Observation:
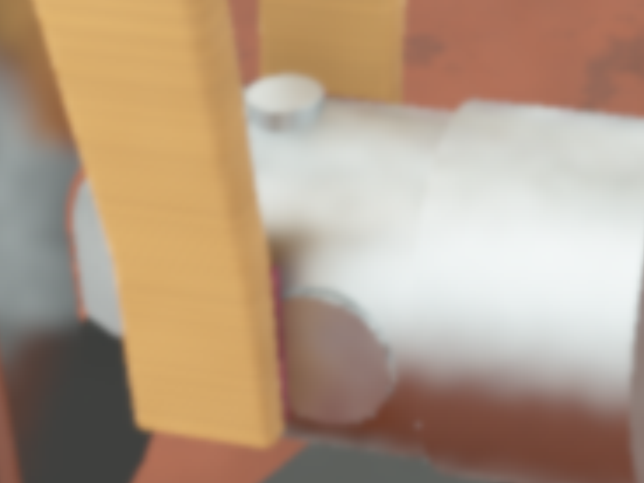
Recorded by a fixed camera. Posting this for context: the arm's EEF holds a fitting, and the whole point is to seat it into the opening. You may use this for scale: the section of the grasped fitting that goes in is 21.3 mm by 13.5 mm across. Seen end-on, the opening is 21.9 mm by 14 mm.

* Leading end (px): (98, 241)
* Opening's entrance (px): (96, 241)
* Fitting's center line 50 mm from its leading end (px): (500, 295)
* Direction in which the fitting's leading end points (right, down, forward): [-0.93, -0.15, 0.32]
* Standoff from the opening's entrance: 1 mm
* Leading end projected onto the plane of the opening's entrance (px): (90, 240)
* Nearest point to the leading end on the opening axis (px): (104, 242)
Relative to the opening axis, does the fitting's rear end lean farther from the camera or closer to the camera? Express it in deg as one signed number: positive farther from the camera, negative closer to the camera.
-1
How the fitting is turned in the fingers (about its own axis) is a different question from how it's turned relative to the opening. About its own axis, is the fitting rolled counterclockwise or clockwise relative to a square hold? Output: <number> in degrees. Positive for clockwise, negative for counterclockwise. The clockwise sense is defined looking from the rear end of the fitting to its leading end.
1
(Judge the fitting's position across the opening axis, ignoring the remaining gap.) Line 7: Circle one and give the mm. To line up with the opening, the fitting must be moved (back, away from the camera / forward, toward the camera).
Back, away from the camera, 2 mm
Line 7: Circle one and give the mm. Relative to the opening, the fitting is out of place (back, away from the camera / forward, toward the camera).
Forward, toward the camera, 2 mm
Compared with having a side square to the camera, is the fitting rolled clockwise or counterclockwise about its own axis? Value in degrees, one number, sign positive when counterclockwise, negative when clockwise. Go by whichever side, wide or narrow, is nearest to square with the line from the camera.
33
